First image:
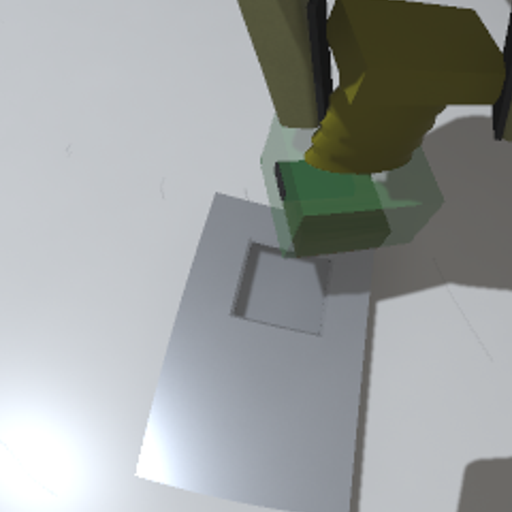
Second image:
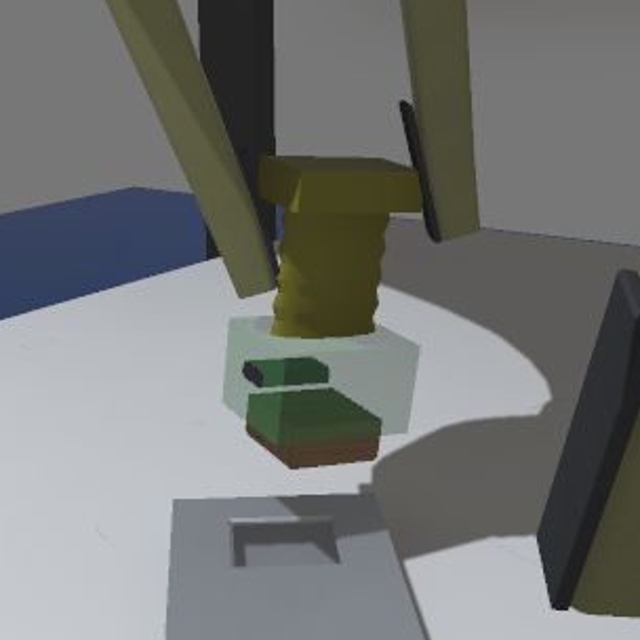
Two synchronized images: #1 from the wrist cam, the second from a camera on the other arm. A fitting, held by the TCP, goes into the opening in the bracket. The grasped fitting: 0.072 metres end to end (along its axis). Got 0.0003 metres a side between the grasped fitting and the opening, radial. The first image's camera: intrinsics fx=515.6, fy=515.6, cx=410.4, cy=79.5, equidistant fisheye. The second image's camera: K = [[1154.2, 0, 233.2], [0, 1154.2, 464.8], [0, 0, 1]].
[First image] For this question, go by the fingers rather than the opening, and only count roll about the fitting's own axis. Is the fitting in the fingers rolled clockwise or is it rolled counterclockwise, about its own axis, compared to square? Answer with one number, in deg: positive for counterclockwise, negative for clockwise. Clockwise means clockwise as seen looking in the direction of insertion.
+24

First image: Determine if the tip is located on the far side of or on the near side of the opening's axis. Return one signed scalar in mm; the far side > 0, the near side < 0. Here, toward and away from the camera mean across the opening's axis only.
+17

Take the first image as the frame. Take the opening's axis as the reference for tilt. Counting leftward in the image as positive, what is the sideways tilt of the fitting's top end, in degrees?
-6°

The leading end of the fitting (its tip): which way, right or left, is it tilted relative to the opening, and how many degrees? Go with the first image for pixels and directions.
Left, 6°

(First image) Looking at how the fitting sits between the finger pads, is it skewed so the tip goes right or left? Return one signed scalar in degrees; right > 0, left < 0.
-21

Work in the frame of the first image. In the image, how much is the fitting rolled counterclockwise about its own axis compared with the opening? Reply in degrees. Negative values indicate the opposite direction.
+24

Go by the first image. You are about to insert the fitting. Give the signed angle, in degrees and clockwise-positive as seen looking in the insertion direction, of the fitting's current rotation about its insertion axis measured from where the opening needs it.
-24°

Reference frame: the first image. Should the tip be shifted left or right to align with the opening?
left

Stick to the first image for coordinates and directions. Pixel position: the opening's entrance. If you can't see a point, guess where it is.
(284, 285)

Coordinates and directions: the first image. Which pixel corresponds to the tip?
(326, 216)

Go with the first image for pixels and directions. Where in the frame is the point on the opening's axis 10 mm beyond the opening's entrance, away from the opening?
(287, 272)

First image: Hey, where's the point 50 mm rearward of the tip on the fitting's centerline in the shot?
(388, 106)

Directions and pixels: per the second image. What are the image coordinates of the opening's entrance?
(284, 540)

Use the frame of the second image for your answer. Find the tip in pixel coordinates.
(309, 447)

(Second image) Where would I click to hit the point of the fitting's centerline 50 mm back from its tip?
(332, 255)

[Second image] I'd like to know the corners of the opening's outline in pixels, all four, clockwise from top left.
(232, 519), (330, 516), (341, 562), (235, 565)

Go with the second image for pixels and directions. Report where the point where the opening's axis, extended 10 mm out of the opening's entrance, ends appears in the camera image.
(284, 503)

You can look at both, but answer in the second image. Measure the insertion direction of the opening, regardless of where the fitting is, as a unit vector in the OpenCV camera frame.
[0.03, 0.92, 0.39]

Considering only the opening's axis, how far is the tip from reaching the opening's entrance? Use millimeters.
18 mm

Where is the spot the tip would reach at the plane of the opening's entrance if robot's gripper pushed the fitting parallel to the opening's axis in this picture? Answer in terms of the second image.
(309, 510)

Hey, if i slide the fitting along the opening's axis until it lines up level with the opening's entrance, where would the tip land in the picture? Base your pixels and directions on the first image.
(317, 245)

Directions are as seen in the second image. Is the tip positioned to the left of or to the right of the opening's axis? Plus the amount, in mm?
right, 6 mm

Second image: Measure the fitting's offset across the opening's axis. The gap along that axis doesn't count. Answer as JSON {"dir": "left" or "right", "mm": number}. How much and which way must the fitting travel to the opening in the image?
{"dir": "left", "mm": 6}
